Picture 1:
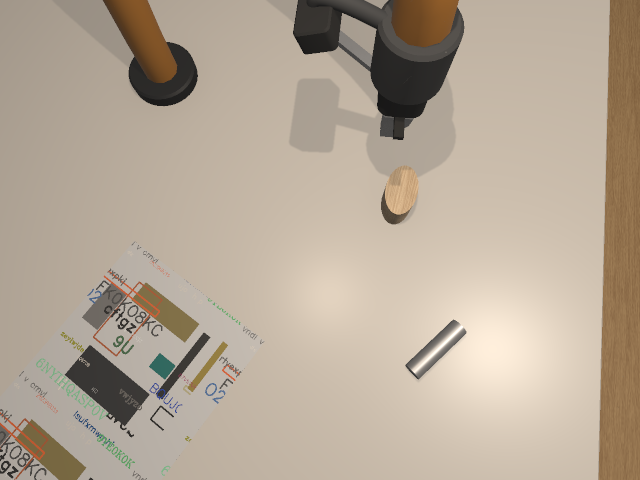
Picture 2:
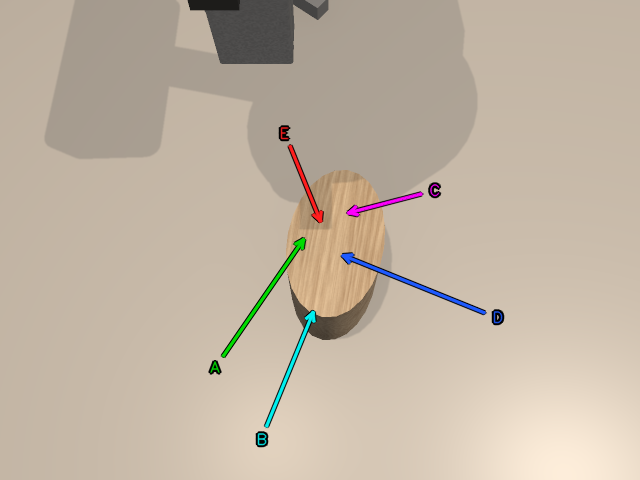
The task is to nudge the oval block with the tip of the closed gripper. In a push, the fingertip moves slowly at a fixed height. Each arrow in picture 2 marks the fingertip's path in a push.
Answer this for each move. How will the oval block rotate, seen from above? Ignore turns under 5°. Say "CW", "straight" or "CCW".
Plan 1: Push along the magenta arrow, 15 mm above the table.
CCW
